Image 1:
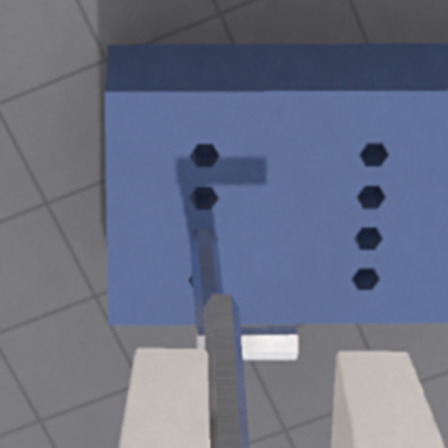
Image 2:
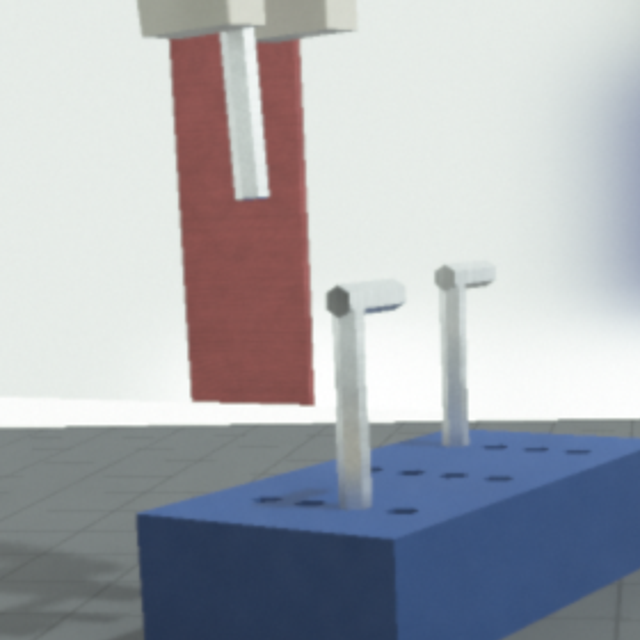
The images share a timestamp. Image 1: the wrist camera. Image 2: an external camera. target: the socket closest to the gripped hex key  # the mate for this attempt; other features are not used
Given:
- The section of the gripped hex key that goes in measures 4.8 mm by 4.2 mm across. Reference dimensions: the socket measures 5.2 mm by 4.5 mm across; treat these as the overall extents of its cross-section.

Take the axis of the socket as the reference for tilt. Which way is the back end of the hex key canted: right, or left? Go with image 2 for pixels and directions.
It's canted left.

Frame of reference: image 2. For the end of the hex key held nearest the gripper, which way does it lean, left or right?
left

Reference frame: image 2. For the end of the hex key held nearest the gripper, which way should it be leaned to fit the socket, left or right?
right
